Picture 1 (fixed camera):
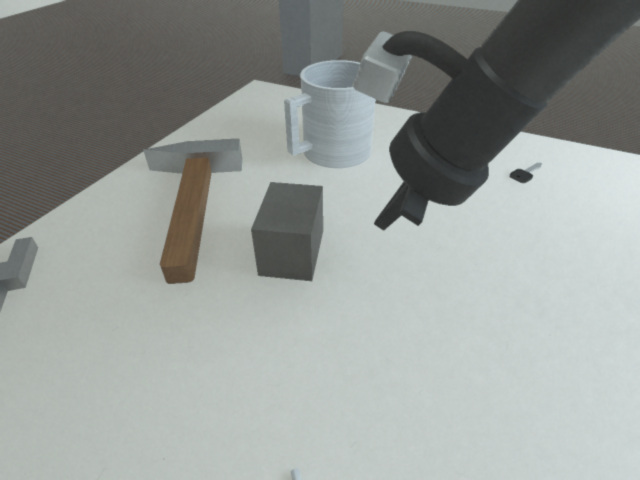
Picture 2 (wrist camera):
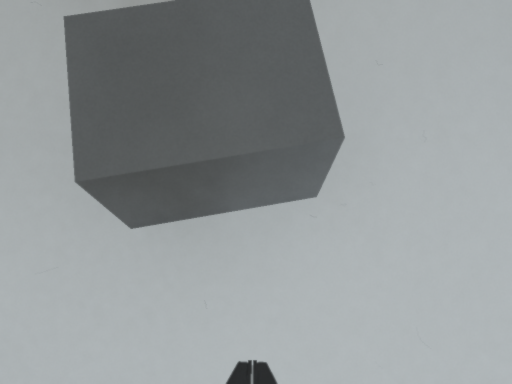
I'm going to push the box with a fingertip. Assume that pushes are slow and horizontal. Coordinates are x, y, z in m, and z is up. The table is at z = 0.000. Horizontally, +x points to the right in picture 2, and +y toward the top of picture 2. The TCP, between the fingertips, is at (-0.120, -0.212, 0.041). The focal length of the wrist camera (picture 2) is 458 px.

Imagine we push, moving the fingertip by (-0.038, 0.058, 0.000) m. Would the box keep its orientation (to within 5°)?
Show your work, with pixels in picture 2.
The push goes from (252, 379) to (120, 160).
In picture 2, it goes mostly up.
The center of mass is at (208, 119). Projected to the push's height, it's at (203, 99).
The push's line passes left of the center of mass.
Pushing up, left of the center of mass, turns it clockwise.
Answer: No.

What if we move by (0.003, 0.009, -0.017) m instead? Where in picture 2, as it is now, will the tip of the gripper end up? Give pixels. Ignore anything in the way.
(262, 341)
